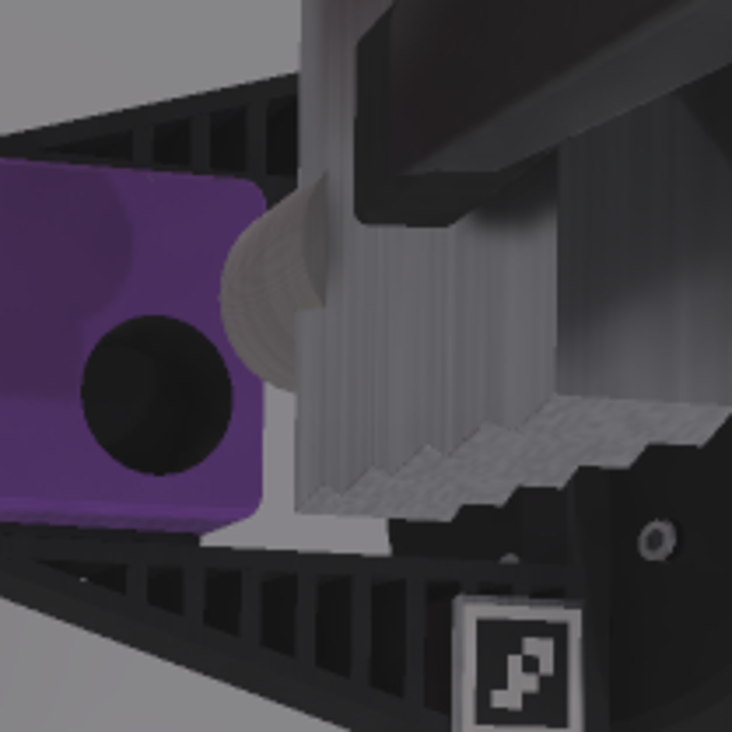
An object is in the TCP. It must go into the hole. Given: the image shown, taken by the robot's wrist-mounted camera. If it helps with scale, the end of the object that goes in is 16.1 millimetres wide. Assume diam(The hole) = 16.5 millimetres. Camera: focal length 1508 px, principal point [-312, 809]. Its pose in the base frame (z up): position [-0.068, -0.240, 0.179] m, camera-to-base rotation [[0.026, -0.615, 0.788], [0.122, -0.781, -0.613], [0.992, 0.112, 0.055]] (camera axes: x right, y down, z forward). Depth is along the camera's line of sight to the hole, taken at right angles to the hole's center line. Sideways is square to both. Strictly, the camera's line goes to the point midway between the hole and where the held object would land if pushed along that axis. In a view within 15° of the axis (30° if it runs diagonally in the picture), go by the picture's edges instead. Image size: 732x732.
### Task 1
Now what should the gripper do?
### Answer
It's lined up and straight, so push it straight in.
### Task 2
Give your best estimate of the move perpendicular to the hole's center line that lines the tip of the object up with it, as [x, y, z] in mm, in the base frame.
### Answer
[-0.1, -0.1, 0.0]
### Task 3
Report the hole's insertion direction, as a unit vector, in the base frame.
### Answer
[0.77, -0.63, -0.09]
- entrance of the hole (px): [157, 395]
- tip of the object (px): [304, 303]
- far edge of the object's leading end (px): [375, 259]
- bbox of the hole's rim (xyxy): [81, 315, 232, 475]
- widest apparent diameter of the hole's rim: 162 px
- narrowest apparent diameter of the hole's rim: 150 px
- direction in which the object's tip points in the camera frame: [-0.15, 0.00, 0.99]
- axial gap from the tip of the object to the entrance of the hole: 27.3 mm
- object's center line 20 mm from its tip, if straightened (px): [458, 208]
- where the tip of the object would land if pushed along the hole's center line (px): [157, 393]
